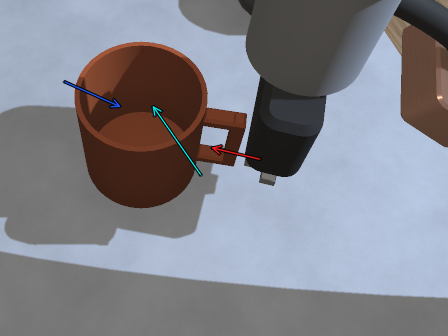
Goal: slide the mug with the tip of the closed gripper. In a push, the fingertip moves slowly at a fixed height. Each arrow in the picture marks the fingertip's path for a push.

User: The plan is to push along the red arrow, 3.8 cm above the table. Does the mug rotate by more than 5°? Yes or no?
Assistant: No
